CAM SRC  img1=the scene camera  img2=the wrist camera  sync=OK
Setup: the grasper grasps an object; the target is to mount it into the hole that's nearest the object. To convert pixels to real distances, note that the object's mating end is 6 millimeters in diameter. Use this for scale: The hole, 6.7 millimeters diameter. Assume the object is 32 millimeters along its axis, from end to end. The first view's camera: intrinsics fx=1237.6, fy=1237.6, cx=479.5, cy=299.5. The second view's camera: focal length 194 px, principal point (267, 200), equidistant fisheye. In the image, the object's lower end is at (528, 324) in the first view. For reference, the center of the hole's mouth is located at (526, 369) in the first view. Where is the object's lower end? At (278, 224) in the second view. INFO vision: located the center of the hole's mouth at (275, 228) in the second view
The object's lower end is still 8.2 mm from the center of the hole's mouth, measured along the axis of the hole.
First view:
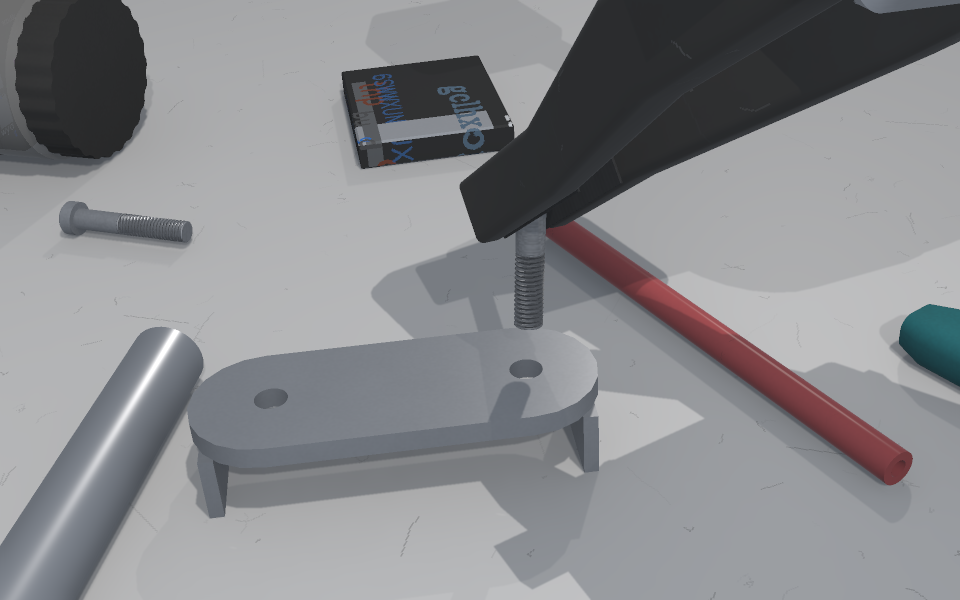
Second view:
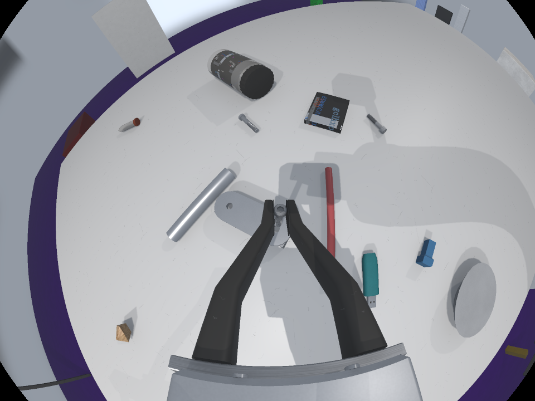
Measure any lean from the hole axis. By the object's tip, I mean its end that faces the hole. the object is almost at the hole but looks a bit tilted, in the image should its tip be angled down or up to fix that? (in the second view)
its tip should be angled up.

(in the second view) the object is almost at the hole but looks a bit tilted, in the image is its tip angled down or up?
its tip is angled down.

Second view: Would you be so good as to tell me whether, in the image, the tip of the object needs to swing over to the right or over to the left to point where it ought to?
It needs to swing 9° over to the right.

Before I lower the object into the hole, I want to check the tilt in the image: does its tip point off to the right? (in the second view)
No

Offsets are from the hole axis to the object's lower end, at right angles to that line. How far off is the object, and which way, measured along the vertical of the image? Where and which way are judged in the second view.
3 mm toward the top
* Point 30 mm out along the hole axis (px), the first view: (520, 239)
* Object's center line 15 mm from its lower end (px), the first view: (530, 254)
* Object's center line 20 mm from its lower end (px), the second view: (279, 215)
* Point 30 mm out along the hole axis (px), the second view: (271, 221)
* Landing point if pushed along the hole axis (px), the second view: (279, 225)
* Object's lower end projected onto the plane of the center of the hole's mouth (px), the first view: (529, 358)

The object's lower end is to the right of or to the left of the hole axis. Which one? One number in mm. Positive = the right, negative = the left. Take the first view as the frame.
1
